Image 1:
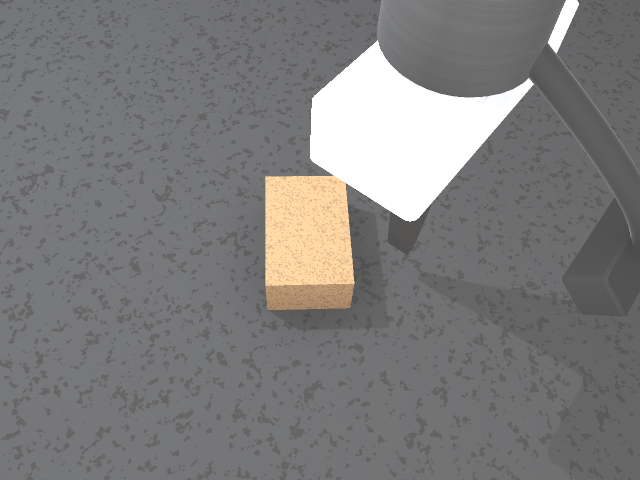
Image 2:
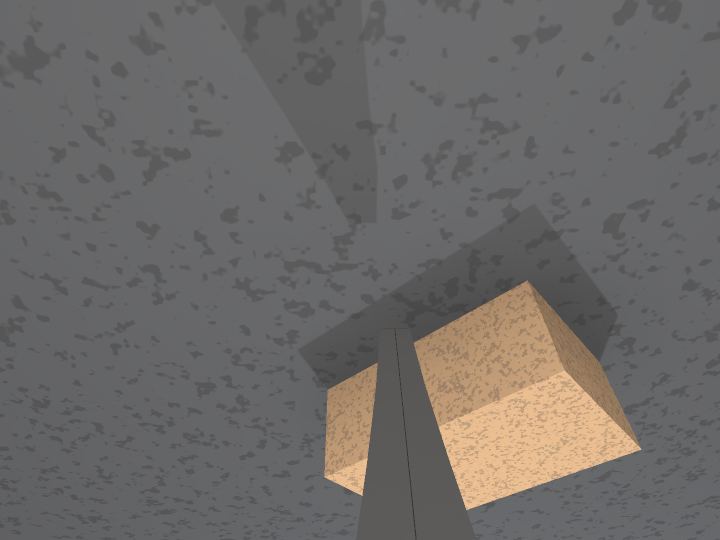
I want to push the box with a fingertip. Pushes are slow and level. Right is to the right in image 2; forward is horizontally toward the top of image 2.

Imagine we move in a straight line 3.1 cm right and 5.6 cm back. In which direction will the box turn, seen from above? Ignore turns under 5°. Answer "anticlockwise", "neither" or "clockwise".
neither

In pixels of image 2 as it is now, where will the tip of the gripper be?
(476, 449)

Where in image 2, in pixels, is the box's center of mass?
(469, 416)

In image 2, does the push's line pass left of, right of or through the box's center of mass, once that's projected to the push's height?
Through it

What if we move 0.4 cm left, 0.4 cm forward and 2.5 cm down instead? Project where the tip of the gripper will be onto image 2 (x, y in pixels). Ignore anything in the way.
(373, 270)

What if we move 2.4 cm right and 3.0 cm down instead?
(463, 269)
